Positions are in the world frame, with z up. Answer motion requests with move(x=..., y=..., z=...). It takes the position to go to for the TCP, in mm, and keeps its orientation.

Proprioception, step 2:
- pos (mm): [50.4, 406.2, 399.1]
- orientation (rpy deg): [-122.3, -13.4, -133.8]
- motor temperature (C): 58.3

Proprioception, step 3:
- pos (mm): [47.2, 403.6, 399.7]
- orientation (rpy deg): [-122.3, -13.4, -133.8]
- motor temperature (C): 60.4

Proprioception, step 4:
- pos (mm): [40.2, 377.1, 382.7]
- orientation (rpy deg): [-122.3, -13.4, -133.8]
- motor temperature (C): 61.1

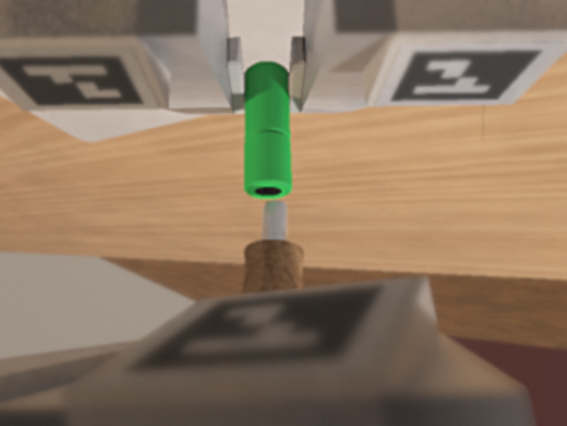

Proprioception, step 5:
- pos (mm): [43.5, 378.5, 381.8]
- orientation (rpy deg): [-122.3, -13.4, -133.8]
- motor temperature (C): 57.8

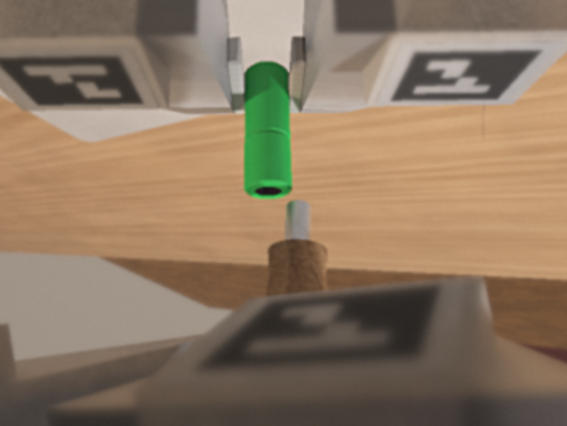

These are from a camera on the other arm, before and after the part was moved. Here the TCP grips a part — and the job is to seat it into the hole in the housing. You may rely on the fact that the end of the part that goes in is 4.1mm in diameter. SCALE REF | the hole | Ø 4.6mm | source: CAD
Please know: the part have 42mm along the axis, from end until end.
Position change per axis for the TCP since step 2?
[-6.9, -27.7, -17.3]

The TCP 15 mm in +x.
move(x=58.5, y=378.5, z=381.8)
